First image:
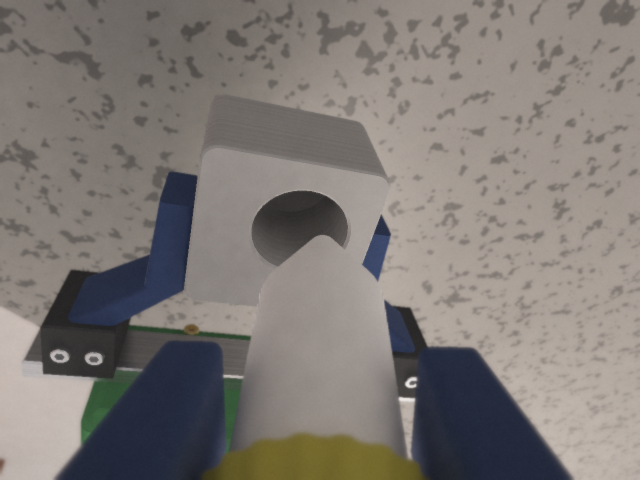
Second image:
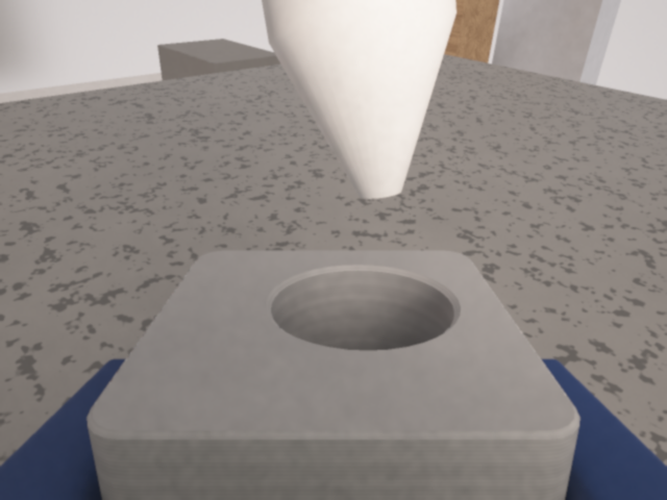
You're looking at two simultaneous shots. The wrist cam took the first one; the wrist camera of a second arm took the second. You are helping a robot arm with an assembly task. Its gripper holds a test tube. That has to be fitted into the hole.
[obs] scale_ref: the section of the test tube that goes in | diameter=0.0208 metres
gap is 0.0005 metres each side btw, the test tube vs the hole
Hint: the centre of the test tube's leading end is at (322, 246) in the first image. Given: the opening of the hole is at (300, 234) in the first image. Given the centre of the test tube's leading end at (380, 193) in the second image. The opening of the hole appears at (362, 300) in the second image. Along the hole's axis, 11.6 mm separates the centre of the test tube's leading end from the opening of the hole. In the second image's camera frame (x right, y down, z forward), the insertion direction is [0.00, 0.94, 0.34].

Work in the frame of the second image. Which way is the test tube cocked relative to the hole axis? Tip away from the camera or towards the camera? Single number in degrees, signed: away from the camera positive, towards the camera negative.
-2
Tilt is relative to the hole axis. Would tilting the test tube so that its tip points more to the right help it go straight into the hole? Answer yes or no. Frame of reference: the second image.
no
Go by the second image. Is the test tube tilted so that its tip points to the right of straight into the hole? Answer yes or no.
yes
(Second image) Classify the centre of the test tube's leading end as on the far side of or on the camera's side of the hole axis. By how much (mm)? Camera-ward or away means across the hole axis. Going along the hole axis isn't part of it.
5.8 mm to the far side
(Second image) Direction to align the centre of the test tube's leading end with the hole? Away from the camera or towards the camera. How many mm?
5.8 mm towards
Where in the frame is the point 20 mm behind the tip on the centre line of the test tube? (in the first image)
(321, 311)
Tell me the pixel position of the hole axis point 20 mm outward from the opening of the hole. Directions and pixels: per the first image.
(308, 294)
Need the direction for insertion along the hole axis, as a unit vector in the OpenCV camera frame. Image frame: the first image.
[-0.11, -0.58, 0.80]
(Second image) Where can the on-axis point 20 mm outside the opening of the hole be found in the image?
(365, 129)
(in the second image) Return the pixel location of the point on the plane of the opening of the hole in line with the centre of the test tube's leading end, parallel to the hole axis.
(377, 281)
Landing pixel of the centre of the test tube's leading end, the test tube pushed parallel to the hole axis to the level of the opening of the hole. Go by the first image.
(316, 214)
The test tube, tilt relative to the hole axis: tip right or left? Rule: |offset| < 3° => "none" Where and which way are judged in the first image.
Right
